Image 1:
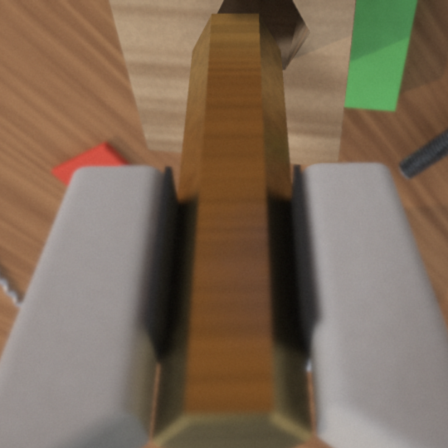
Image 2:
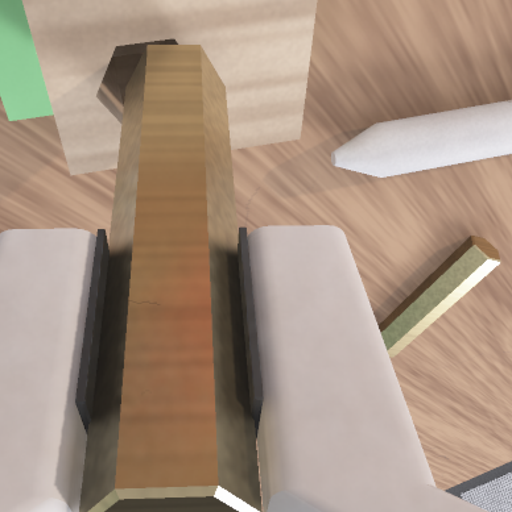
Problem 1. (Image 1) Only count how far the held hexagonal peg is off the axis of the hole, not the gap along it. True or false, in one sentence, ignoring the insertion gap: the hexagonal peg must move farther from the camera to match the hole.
False, it must not move farther from the camera.
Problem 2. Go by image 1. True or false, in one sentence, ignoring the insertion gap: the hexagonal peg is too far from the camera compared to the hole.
True, it is too far from the camera.
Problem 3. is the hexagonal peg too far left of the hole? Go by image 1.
yes
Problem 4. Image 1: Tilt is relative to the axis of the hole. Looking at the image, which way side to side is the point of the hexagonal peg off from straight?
Left
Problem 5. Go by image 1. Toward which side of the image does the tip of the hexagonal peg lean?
Left
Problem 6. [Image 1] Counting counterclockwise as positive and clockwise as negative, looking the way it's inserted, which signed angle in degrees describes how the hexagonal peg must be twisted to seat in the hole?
2.0°
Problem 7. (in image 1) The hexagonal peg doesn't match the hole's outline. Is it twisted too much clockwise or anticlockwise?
clockwise
